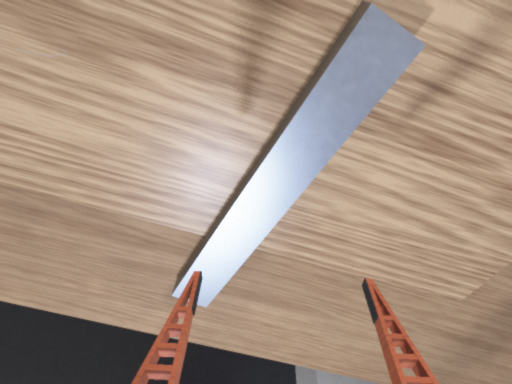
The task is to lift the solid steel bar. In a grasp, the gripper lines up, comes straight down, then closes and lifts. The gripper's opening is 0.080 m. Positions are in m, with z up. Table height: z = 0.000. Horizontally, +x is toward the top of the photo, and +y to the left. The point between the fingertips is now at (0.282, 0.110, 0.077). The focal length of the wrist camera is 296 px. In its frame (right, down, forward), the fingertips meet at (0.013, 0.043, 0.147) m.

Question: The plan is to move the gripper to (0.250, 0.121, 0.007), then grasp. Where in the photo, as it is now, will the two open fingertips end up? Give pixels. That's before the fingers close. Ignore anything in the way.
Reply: (209, 225) and (315, 229)

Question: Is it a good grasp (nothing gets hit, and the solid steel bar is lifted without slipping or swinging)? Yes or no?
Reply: No

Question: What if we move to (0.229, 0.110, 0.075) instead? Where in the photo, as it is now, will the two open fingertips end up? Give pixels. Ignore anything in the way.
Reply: (212, 326) and (343, 332)

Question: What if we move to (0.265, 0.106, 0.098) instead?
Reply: (208, 332) and (376, 340)
